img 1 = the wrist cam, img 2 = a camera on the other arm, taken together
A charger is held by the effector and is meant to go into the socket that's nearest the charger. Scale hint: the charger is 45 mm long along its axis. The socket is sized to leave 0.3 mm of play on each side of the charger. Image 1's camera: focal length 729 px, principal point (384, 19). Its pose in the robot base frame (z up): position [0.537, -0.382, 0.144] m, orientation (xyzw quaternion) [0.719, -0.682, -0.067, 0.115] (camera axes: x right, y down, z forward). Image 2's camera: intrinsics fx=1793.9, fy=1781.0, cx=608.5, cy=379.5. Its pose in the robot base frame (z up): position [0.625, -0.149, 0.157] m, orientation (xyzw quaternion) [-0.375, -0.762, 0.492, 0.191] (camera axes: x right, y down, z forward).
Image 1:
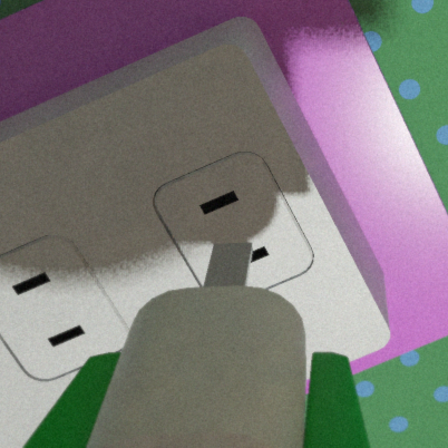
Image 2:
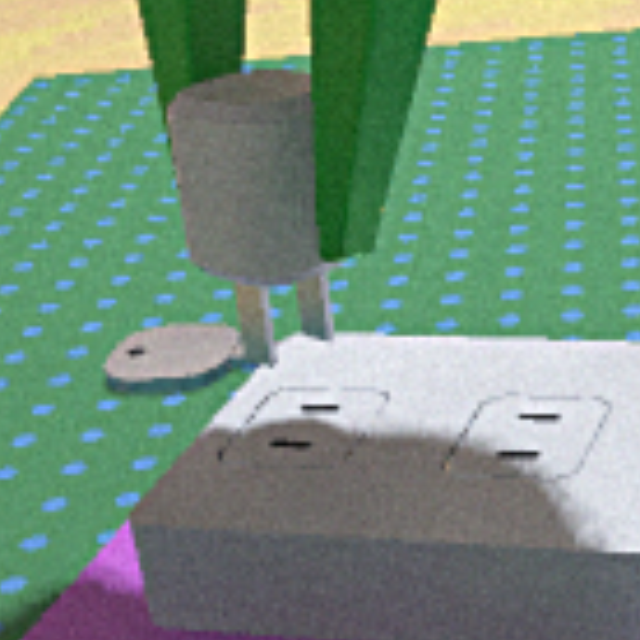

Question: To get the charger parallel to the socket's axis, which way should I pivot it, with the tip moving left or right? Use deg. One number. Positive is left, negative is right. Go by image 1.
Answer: -1

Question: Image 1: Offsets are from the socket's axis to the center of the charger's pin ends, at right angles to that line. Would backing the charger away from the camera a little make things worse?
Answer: Yes

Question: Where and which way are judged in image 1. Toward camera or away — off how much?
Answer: 0.6 mm away from the camera.

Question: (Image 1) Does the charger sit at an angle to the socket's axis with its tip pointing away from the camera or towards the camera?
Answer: towards

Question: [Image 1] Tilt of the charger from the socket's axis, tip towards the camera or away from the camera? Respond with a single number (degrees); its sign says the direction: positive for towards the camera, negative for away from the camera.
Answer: 3

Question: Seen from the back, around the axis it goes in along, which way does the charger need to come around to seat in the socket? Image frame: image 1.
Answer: Counterclockwise

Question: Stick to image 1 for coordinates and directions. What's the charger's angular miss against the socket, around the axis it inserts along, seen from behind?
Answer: 24 degrees clockwise

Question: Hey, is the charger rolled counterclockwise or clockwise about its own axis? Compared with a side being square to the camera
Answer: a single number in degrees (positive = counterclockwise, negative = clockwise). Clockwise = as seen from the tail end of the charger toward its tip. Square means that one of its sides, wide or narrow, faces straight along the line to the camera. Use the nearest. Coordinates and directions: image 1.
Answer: 12
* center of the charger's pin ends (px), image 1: (235, 277)
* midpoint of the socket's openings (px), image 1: (234, 230)
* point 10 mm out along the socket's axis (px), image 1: (226, 261)
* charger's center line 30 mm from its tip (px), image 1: (206, 427)
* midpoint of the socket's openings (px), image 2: (305, 426)
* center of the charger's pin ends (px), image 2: (290, 351)
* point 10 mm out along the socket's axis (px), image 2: (296, 372)
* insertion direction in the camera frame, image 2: [0.08, 0.89, 0.44]
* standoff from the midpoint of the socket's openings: 13.0 mm
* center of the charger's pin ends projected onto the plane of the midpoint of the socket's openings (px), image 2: (302, 420)
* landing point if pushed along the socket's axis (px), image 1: (245, 235)
